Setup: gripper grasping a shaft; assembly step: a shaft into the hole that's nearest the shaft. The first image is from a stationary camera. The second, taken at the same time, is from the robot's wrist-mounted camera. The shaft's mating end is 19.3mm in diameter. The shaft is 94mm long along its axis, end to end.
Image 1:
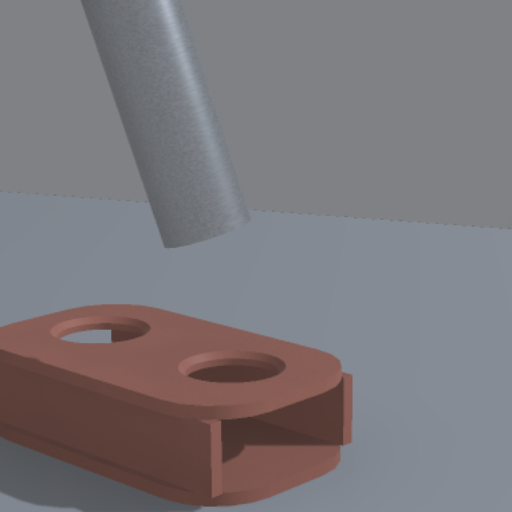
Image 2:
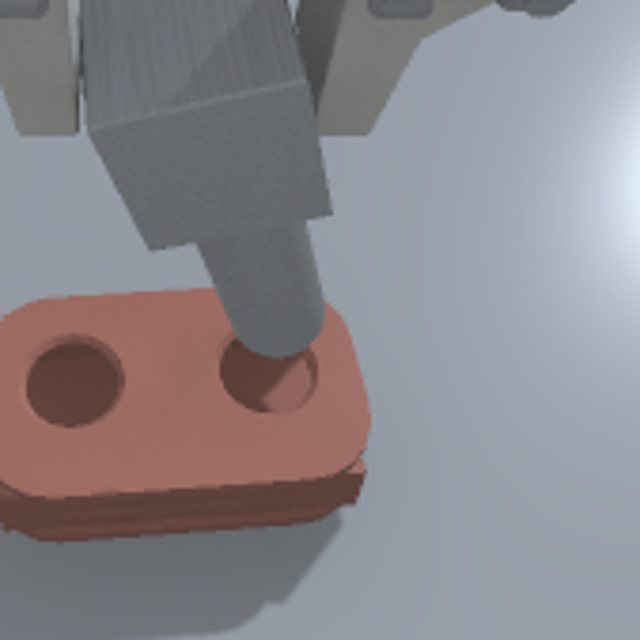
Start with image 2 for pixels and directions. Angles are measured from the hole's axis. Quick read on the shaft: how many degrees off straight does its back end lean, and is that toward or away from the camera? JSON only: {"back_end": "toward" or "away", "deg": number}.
{"back_end": "toward", "deg": 14}

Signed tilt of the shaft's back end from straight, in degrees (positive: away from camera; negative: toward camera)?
-14°

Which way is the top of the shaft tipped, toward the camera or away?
toward

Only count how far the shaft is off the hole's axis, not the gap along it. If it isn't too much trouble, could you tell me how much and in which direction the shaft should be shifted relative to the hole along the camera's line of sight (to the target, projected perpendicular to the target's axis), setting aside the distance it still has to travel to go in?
5 mm away from the camera

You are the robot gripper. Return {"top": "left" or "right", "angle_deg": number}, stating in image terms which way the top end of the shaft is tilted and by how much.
{"top": "left", "angle_deg": 11}

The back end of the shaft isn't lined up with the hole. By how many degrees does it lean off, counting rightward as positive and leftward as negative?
-11°
